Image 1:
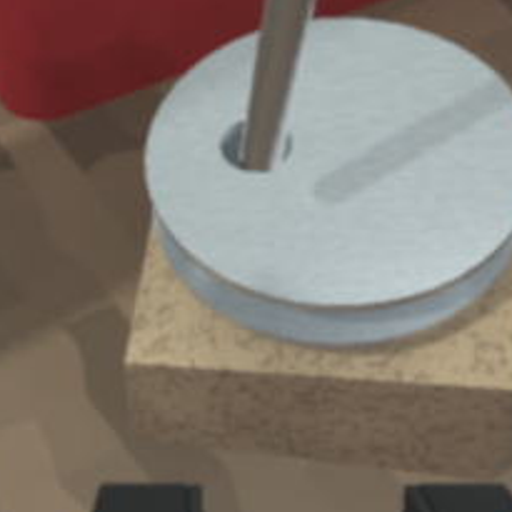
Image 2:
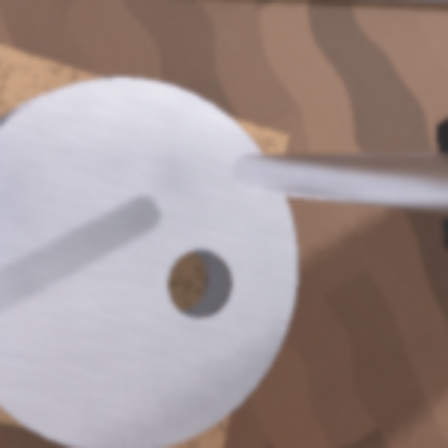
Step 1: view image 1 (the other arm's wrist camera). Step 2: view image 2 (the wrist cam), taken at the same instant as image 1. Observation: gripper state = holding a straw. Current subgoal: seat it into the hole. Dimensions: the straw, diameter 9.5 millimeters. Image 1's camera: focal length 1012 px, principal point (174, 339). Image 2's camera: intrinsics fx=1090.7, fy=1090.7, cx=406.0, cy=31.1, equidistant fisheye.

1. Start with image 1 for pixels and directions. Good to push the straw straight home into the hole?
Not yet. Swing the straw's rear end 9 degrees left and 3 degrees closer to the camera, pivoting on its tip. Shift the straw 30.3 mm farther from the camera. Then slide it straight in.
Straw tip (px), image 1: (260, 157)
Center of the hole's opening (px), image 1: (256, 144)
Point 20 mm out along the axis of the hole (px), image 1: (253, 87)
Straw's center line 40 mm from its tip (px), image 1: (288, 6)
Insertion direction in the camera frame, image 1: [0.09, 0.54, 0.83]
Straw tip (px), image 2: (250, 172)
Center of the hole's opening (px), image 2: (200, 284)
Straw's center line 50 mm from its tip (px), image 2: (315, 176)
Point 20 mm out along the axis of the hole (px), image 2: (230, 290)
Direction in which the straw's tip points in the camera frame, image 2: [-0.40, 0.11, 0.91]
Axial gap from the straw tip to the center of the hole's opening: 27.5 mm
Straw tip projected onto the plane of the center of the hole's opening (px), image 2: (208, 173)
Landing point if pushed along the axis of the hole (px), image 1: (263, 234)

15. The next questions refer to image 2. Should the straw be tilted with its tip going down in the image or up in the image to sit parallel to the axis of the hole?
Down
